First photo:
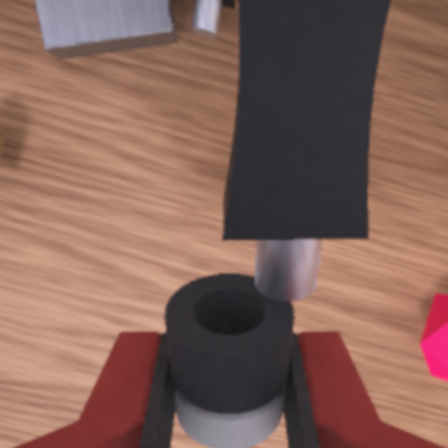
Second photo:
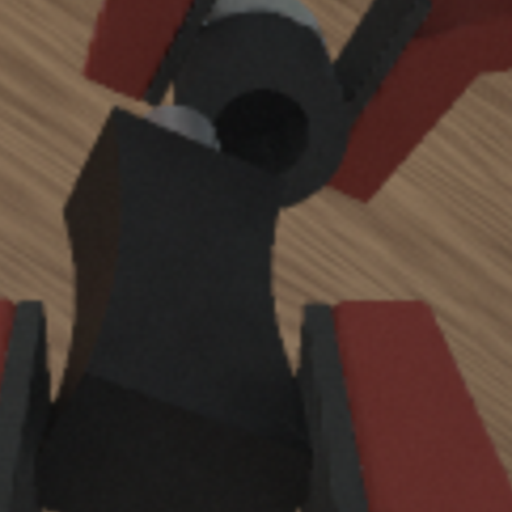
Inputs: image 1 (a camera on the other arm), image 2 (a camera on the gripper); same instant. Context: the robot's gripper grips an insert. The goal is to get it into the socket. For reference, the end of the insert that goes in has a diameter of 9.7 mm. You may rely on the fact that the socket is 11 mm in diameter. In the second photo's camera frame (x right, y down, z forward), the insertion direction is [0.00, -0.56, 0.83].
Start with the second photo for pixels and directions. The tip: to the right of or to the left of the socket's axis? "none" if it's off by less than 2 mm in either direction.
Left
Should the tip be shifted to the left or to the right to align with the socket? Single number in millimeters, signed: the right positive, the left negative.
9.8
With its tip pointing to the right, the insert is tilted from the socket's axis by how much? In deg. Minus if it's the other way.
0
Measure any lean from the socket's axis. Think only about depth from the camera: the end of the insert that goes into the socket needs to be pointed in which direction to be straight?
Away from the camera
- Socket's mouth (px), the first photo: (229,310)
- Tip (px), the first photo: (285,284)
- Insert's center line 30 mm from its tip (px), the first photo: (302,72)
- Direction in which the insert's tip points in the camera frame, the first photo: [0.01, 0.76, 0.65]
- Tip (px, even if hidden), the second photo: (173,143)
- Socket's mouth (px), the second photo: (260,135)
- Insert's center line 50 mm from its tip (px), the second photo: (172,453)
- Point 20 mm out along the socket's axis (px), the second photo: (274,223)
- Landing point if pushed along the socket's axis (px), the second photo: (173,136)
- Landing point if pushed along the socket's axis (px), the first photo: (284,293)
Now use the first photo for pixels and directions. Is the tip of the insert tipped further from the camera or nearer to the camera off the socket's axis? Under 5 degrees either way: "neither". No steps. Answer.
neither
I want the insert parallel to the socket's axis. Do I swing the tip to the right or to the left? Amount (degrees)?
Left, 1 degree
